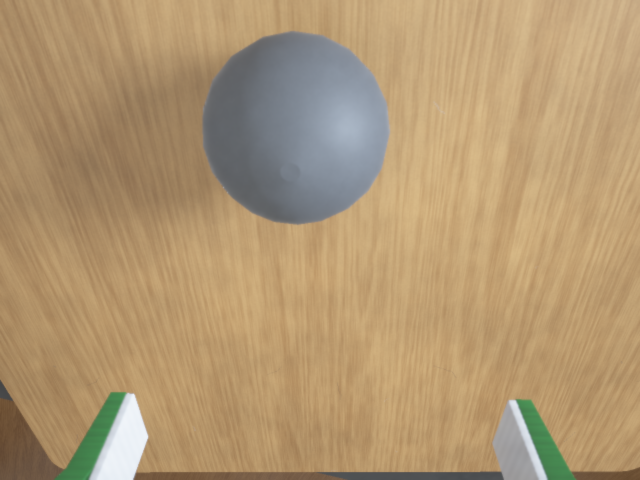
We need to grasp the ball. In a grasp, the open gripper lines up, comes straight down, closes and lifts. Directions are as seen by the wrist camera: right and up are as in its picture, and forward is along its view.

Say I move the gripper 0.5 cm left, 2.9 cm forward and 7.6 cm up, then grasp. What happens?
It's held firmly, and lifts cleanly.

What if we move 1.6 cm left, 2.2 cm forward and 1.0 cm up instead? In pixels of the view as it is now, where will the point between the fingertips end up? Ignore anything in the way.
[269, 359]

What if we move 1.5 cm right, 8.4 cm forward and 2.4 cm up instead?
[352, 289]

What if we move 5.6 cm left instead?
[104, 418]

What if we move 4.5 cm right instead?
[494, 418]

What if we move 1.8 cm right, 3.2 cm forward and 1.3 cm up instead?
[375, 342]

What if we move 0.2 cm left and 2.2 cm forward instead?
[313, 390]

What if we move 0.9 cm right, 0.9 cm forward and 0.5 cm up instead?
[351, 389]
